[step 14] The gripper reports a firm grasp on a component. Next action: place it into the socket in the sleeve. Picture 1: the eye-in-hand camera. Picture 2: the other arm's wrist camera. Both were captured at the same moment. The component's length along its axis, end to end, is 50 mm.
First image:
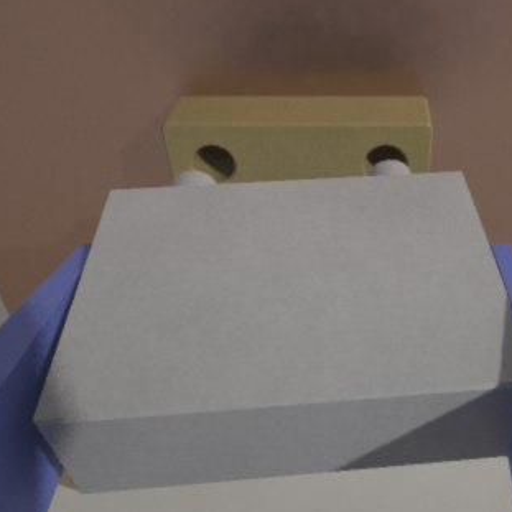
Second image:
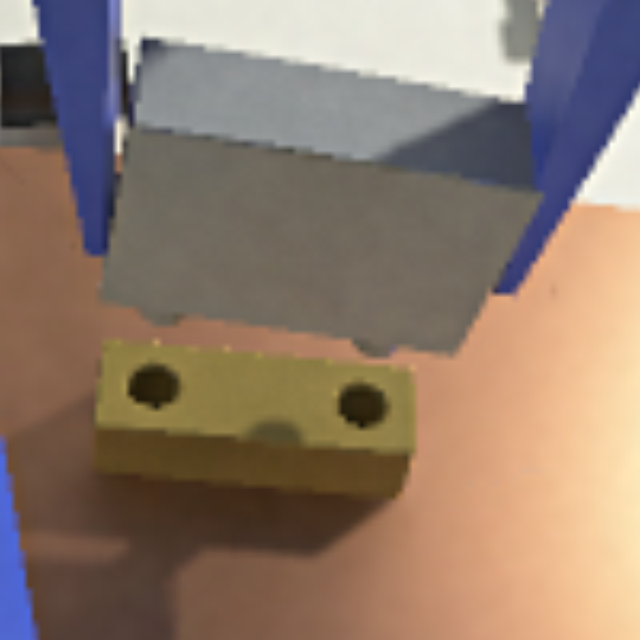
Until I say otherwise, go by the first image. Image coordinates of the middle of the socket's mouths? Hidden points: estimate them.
[299, 165]
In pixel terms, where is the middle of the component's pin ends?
[292, 182]
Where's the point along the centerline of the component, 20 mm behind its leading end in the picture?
[294, 262]
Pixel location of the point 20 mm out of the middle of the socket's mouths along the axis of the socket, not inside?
[289, 224]
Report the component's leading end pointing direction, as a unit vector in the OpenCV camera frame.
[-0.10, -0.67, 0.73]
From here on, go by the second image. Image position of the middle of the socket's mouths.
[257, 395]
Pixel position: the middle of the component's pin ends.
[268, 323]
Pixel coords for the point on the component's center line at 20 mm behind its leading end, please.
[295, 247]
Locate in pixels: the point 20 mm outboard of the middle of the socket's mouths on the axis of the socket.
[270, 315]
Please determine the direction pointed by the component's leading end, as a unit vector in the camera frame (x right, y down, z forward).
[-0.08, 0.47, 0.88]
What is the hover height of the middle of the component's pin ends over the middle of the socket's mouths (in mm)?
13.1
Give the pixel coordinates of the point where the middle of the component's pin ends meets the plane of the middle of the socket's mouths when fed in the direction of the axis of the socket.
[260, 374]
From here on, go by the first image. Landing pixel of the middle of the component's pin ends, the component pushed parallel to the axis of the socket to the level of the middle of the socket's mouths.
[299, 146]
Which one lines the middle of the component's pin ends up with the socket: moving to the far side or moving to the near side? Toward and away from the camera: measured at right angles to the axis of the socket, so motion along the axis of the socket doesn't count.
far side
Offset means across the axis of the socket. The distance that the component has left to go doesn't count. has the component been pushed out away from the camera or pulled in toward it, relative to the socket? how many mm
pulled in toward the camera, 4.1 mm
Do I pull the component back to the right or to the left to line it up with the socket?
right
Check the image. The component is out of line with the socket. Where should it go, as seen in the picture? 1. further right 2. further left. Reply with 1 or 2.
1
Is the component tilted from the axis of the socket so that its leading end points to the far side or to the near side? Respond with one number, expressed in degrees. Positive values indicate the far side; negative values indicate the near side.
-4
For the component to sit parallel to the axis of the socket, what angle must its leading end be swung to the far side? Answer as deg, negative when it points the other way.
4
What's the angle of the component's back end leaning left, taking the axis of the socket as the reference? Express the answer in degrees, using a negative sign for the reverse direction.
-7
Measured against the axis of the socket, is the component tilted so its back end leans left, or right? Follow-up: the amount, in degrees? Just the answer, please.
7° right
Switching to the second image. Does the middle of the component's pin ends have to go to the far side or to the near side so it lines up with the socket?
near side
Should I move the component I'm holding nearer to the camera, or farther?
I should move it nearer.
